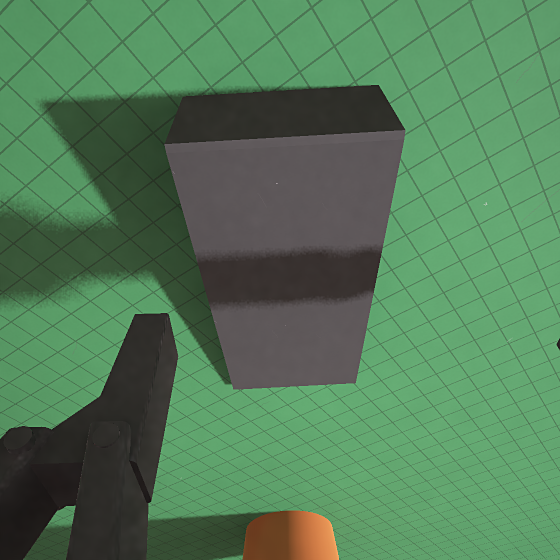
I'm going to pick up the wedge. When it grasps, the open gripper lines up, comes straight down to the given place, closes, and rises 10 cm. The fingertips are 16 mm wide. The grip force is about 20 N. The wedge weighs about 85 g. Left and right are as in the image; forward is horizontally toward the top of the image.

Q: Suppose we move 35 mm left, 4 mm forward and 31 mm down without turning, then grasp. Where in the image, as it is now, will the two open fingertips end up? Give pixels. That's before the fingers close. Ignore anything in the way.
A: (65, 249) and (400, 240)

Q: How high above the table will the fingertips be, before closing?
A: 12 mm

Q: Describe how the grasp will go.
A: It's held firmly, and lifts cleanly.

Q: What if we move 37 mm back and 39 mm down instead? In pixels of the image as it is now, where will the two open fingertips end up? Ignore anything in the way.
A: (205, 328) and (473, 320)

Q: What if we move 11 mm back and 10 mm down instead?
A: (185, 336) and (533, 326)

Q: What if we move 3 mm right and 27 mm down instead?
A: (199, 266) and (531, 257)

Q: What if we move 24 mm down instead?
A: (186, 273) and (524, 264)

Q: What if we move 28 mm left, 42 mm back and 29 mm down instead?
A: (121, 359) and (398, 351)
